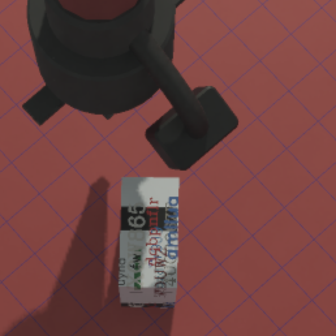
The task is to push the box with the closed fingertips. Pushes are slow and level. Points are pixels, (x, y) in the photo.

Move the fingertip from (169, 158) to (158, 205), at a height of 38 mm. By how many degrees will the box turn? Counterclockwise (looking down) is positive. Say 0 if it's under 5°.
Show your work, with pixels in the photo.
In the photo, it goes mostly down.
The center of mass is at (149, 244).
The push's line passes through the center of mass.
Pushing down, through the center of mass, slides it with almost no turn.
Answer: 0
